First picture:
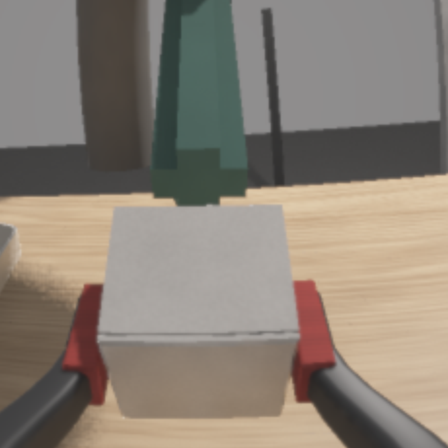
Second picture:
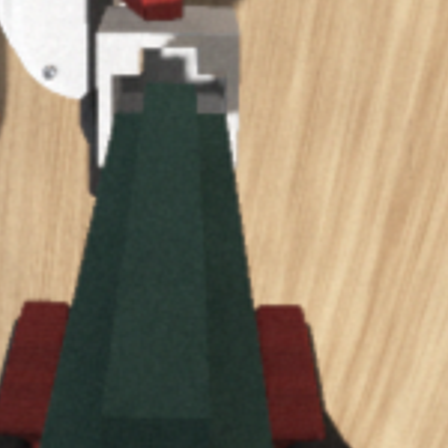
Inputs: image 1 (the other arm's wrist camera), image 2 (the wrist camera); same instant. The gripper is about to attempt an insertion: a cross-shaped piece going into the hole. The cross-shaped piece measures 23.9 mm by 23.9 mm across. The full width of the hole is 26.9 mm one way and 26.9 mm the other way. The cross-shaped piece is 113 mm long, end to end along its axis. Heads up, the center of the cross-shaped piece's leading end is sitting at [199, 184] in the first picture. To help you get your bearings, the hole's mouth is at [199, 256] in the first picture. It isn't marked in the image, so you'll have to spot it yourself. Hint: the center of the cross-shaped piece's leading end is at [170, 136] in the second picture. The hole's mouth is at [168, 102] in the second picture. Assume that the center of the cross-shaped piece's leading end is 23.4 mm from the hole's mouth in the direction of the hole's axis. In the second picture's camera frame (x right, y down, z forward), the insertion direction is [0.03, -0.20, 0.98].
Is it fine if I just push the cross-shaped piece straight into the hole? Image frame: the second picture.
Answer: Yes. It's lined up and straight, so push it straight in.
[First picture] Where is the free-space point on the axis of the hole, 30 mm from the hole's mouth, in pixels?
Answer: [198, 164]
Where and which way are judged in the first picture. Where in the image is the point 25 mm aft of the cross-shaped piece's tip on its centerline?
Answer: [198, 121]
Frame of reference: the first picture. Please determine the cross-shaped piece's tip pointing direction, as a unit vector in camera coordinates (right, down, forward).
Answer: [0.00, 0.60, -0.80]
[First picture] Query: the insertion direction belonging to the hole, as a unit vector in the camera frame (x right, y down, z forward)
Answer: [0.00, 0.60, -0.80]
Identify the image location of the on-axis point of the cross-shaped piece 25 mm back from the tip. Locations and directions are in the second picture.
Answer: [168, 180]
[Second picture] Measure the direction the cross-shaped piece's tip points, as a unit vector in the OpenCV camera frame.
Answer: [0.03, -0.20, 0.98]
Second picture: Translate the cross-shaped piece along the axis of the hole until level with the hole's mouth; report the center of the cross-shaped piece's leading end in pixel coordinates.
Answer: [171, 102]
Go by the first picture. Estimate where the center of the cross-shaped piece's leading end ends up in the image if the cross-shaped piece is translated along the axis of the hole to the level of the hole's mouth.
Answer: [199, 258]
